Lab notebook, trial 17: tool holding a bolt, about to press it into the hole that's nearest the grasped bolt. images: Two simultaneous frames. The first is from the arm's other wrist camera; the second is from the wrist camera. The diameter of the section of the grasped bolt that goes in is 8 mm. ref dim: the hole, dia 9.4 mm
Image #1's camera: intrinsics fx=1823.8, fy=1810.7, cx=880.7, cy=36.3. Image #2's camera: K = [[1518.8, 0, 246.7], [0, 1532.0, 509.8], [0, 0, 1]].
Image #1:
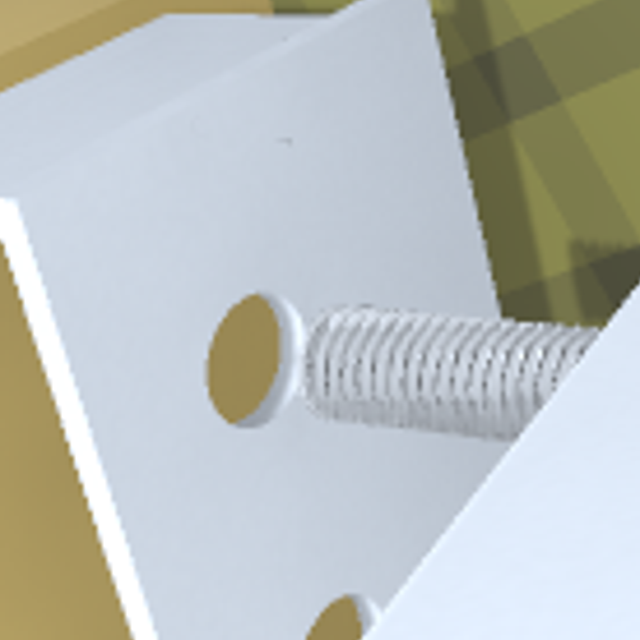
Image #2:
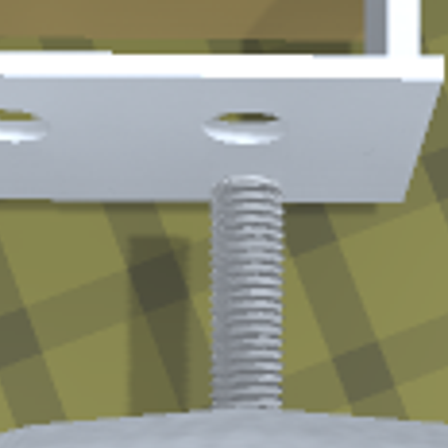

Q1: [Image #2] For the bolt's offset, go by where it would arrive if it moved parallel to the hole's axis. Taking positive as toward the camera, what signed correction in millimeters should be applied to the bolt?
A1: +0.8 mm

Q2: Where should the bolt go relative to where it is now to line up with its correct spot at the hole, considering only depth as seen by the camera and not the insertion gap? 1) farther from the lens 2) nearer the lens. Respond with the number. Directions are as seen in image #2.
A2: 2

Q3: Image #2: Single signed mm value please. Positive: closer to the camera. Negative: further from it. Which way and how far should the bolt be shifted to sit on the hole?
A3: 0.8
